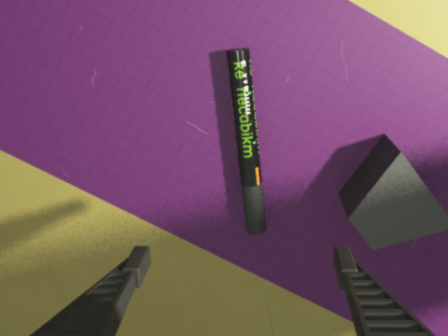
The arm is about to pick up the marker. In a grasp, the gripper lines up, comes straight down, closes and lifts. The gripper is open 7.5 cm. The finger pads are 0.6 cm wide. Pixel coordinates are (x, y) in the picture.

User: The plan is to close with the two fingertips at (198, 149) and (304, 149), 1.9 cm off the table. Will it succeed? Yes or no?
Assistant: No
